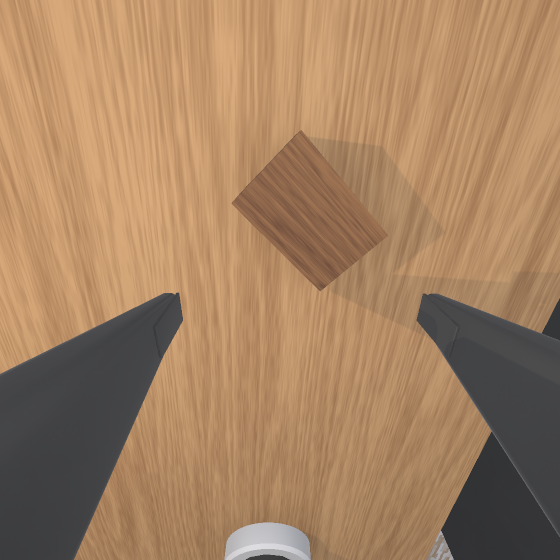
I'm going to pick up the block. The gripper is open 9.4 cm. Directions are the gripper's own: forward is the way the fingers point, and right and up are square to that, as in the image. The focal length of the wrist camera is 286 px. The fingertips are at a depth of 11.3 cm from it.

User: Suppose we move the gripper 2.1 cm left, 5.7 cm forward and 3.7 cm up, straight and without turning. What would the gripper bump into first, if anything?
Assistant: The block
